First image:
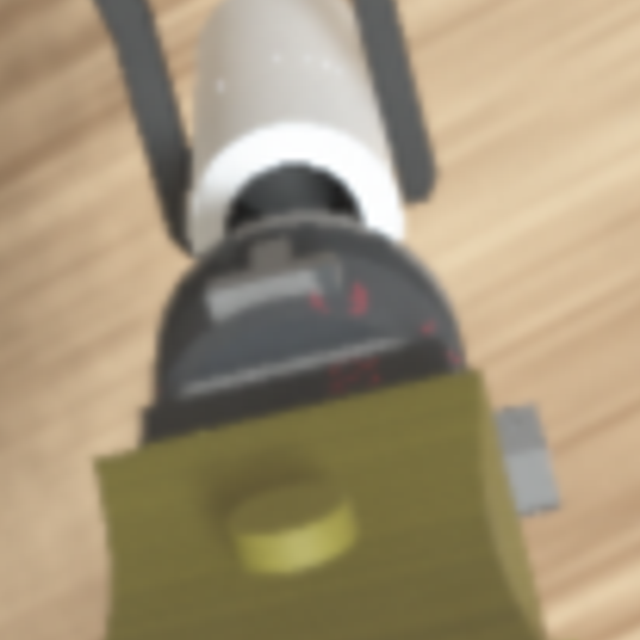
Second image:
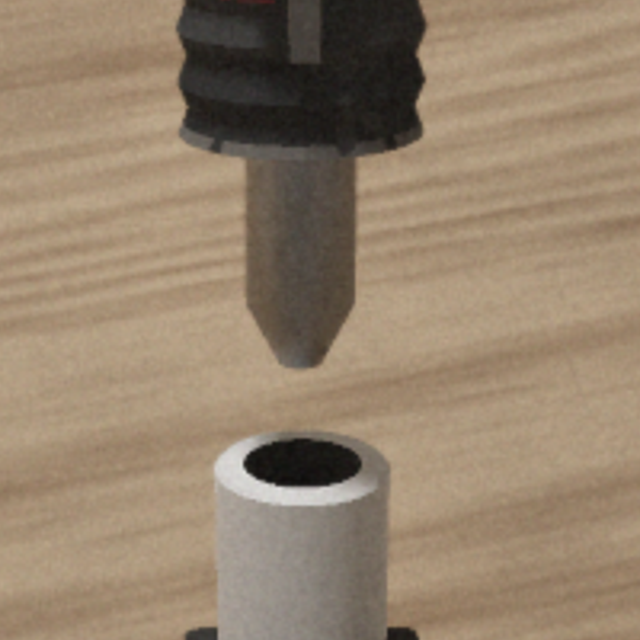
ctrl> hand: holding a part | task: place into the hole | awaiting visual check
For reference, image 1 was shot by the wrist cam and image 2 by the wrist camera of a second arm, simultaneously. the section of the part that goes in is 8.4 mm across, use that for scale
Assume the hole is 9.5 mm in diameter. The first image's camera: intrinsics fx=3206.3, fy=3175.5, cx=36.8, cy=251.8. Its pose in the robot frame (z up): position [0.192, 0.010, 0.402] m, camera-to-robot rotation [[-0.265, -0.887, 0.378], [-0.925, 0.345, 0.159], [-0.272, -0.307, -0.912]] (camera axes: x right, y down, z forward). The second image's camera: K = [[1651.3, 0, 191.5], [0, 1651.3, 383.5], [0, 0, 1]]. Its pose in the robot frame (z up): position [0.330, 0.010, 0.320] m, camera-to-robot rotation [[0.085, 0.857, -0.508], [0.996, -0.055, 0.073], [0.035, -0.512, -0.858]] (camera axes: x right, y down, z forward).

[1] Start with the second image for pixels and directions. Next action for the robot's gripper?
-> It's lined up and straight, so push it straight in.
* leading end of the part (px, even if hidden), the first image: (300, 266)
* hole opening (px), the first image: (295, 228)
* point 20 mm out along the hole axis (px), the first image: (302, 323)
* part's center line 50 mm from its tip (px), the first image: (324, 571)
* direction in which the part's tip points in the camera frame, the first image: [0.06, -0.30, 0.95]
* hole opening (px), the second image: (302, 462)
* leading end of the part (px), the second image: (300, 361)
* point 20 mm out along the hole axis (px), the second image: (302, 220)
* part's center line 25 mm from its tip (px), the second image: (300, 36)
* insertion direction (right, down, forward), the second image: [0.02, 0.93, 0.37]
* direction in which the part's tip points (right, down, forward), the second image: [0.02, 0.93, 0.37]
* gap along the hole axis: 9 mm
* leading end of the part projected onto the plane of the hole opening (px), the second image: (300, 463)
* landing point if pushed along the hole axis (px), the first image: (297, 227)

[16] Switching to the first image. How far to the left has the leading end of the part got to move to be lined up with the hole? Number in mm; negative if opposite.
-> 0
